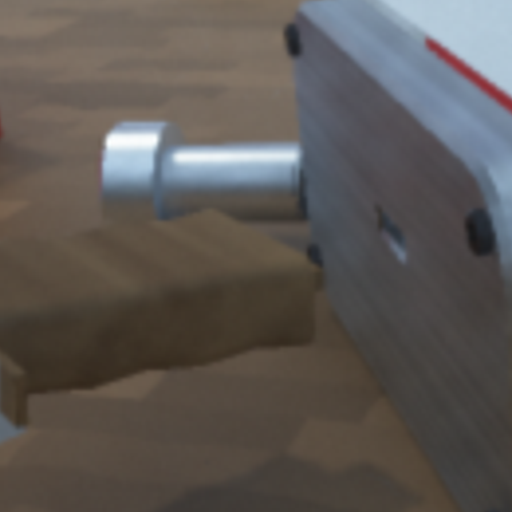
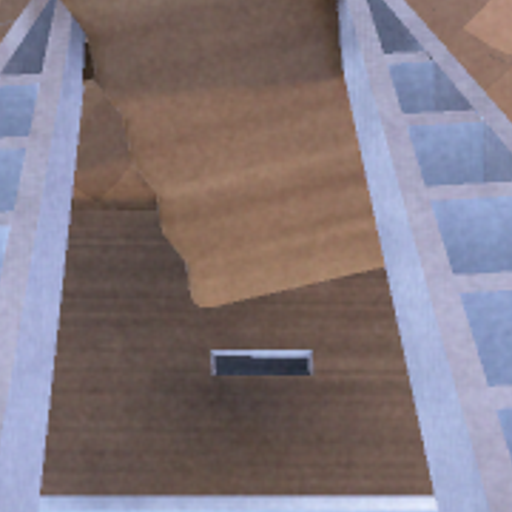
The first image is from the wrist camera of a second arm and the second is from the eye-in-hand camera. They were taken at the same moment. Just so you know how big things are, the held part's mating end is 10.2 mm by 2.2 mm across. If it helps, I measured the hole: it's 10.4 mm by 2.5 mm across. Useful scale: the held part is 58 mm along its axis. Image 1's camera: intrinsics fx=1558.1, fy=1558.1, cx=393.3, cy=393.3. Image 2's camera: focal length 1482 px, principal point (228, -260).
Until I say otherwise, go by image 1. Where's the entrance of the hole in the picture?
(391, 234)

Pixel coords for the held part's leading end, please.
(300, 267)

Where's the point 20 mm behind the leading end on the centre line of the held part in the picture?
(129, 296)

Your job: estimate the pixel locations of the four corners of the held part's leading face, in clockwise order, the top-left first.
(278, 246), (324, 269), (324, 288), (278, 264)

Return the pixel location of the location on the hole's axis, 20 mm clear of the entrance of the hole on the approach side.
(204, 265)

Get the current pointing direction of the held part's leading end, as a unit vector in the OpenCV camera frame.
[0.83, -0.19, 0.52]

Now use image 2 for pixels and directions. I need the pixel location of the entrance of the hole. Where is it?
(262, 362)

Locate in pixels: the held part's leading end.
(304, 276)

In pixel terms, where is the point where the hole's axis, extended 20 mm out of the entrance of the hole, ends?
(277, 229)

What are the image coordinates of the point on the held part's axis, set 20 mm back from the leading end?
(263, 162)

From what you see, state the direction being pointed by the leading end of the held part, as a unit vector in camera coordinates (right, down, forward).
[0.24, 0.79, 0.56]

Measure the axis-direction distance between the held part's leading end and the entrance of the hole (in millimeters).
9 mm

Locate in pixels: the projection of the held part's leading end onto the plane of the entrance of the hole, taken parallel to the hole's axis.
(297, 335)

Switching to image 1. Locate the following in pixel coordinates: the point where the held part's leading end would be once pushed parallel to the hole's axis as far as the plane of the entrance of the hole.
(383, 252)

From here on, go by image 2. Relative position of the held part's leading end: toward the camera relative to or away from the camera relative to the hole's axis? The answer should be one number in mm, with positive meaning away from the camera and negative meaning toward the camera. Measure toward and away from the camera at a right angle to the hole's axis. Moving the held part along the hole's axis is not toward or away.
4

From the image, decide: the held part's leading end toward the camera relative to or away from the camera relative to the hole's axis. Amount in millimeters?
away, 4 mm

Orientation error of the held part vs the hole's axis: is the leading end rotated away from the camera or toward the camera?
away

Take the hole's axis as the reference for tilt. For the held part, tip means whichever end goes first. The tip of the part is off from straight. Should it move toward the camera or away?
toward

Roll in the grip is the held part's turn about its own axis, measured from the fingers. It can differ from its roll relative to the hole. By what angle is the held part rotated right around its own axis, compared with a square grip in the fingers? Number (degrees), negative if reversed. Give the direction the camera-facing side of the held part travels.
3

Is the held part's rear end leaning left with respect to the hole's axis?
yes

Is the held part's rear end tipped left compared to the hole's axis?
yes

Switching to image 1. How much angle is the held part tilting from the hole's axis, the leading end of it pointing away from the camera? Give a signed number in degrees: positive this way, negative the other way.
19

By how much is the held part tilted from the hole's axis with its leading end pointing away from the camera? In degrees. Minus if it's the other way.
19
